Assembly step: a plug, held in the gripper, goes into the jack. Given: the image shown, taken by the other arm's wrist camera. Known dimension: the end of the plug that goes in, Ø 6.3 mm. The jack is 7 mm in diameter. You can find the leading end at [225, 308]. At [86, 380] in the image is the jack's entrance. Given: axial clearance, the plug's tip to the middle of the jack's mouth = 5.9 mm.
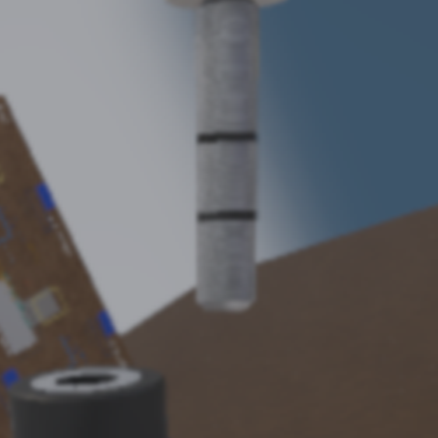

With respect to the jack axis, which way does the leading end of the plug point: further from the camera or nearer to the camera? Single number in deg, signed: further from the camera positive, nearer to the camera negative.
-2
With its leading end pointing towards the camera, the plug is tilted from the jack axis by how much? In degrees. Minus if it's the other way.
2
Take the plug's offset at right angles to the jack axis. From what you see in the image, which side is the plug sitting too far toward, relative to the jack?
The right
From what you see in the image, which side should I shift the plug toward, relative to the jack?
The left
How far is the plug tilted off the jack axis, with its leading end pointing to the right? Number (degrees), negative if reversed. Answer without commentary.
-2
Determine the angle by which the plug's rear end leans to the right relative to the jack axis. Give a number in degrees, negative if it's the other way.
2
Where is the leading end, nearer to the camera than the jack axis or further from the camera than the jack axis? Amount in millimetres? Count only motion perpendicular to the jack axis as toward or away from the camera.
Further, 5 mm
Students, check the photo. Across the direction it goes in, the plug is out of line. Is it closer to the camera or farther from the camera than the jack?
Farther
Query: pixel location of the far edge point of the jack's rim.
[88, 373]
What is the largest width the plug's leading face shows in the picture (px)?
41 px
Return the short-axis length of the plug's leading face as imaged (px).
4 px
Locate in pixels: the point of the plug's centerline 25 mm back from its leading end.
[226, 53]
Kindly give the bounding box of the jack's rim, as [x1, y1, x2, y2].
[53, 373, 119, 386]
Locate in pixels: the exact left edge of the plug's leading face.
[205, 309]
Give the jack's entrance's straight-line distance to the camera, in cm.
10.6 cm
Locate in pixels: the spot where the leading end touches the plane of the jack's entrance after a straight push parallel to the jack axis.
[227, 363]
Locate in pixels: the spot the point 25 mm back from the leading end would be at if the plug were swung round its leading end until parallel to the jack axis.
[218, 52]
